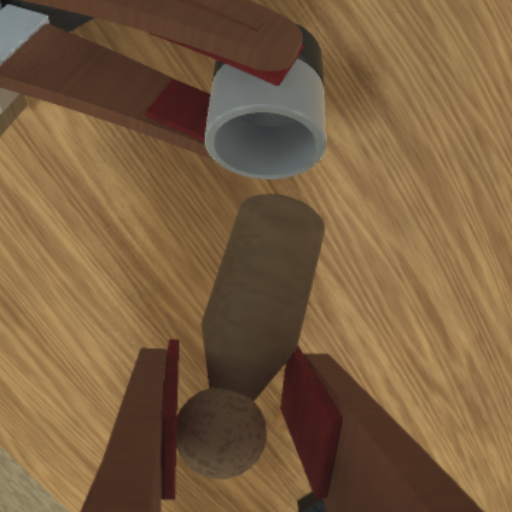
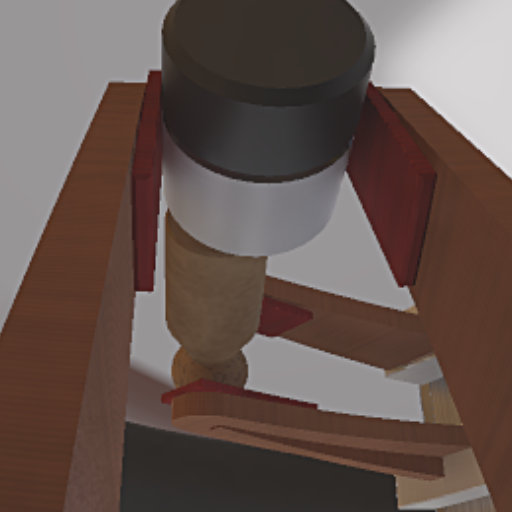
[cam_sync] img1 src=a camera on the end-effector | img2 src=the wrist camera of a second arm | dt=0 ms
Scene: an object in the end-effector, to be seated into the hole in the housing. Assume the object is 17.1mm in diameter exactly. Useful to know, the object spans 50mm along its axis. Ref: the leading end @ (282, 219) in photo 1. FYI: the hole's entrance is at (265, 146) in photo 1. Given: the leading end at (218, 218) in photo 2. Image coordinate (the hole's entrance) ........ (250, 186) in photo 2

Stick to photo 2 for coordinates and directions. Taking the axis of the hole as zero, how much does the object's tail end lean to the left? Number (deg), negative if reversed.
-1
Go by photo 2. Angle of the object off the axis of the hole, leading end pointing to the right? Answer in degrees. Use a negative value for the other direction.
-1
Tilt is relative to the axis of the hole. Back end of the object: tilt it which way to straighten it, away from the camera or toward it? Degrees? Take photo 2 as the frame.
Away from the camera, 12°
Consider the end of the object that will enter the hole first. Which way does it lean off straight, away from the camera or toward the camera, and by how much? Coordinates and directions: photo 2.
Away from the camera, 12°
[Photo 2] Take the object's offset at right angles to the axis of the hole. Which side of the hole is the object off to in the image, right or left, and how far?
Left, 4.3 mm
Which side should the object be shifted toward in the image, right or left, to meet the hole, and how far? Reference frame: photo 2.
Right, 4.3 mm
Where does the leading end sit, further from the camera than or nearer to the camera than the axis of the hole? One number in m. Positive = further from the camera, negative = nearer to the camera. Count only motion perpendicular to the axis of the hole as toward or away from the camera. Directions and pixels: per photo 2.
0.0043
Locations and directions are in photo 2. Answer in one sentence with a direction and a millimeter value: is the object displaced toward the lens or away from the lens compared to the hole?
It is displaced 4.3 mm away from the lens.
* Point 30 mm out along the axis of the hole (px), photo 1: (257, 285)
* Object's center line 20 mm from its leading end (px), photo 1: (255, 312)
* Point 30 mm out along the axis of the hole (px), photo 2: (236, 294)
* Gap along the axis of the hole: 0.0140 m
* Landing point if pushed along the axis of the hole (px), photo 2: (222, 160)
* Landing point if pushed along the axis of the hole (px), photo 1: (284, 161)
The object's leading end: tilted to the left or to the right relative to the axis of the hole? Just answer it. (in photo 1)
Right
